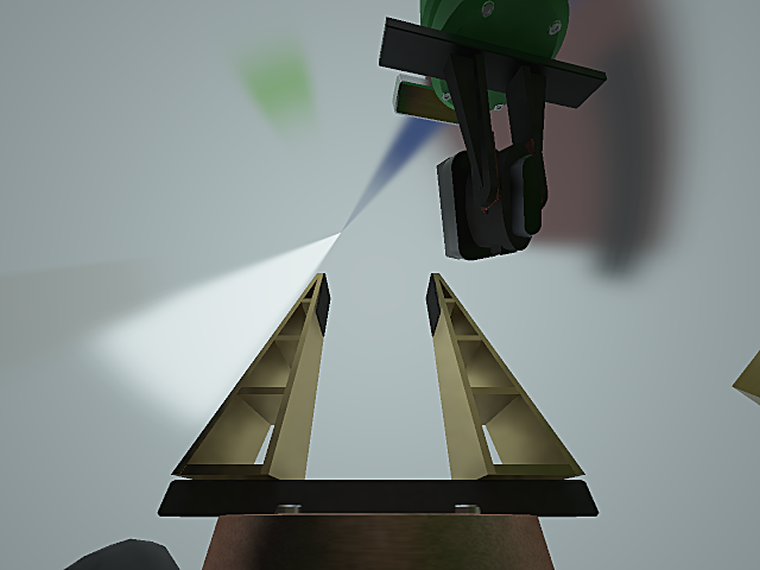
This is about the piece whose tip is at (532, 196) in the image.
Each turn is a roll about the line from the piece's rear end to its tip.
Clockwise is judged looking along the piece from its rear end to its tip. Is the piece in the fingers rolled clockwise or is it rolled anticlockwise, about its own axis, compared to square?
Clockwise
